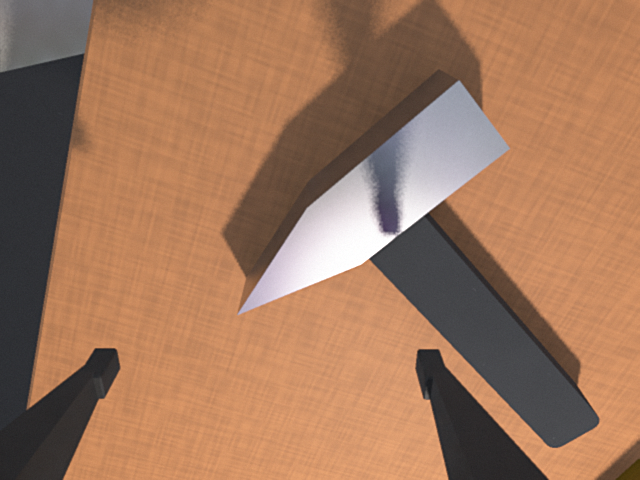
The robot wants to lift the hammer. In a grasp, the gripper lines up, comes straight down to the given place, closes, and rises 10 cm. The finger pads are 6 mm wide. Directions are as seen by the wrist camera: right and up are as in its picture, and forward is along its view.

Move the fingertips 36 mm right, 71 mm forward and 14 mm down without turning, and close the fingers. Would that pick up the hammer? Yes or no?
No
